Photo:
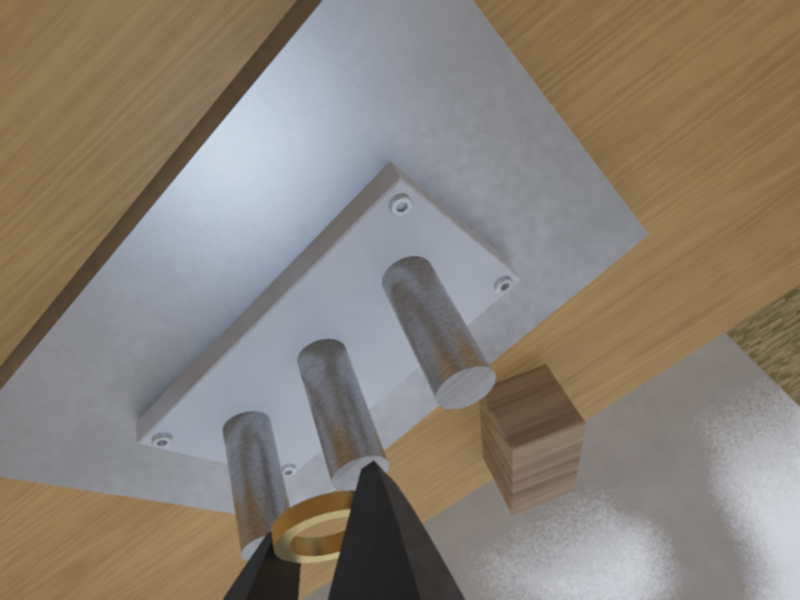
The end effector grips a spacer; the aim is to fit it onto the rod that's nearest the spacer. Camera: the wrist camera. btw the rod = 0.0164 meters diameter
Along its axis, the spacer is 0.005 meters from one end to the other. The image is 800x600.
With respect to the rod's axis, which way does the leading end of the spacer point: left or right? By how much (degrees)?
Right, 4 deg

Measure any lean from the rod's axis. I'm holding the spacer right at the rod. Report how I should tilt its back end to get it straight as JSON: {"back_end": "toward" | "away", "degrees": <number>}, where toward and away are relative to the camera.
{"back_end": "toward", "degrees": 2}

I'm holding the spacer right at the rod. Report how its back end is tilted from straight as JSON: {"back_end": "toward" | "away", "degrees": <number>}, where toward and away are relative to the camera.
{"back_end": "away", "degrees": 2}

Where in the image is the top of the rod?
(360, 474)

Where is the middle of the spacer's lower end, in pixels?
(328, 518)

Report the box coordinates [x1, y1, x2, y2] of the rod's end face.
[331, 456, 388, 490]

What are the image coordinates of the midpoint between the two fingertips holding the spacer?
(331, 506)

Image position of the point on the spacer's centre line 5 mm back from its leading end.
(331, 537)

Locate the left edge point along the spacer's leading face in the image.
(272, 534)

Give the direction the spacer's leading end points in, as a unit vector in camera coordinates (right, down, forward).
[-0.26, -0.71, 0.66]

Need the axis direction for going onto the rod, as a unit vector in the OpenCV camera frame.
[-0.32, -0.67, 0.67]

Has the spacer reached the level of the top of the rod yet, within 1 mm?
No

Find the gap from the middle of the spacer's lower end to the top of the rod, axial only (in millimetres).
9.0 mm

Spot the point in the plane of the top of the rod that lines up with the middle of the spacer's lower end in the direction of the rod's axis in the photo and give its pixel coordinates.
(320, 487)

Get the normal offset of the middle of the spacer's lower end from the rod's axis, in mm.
11.4 mm
